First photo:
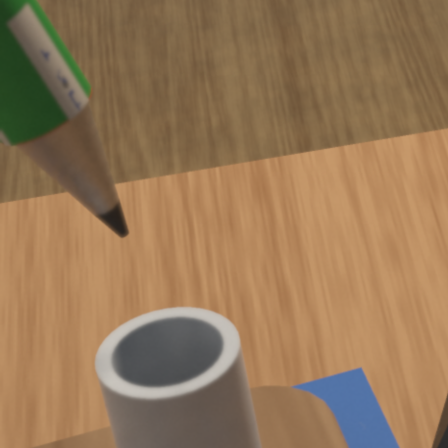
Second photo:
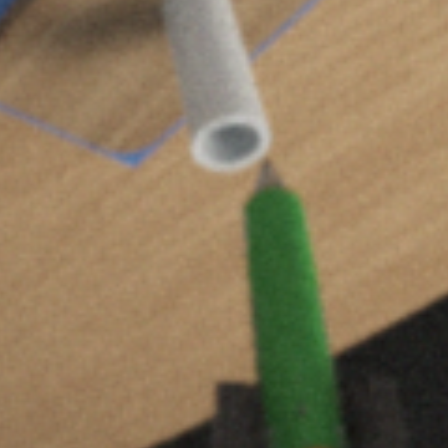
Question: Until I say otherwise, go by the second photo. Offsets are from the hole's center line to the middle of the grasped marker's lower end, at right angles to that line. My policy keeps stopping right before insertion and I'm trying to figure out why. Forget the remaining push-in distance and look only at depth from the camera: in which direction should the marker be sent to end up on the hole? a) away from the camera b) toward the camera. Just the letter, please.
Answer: a

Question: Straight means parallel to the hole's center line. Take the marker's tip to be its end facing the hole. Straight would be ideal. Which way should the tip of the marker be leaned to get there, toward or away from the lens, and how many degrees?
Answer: Toward the lens, 18°

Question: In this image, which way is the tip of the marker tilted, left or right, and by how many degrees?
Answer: Right, 5 degrees

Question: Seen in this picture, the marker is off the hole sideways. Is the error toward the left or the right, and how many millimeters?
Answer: Toward the right, 6.2 mm

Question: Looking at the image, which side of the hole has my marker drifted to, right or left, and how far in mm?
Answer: Right, 6.2 mm
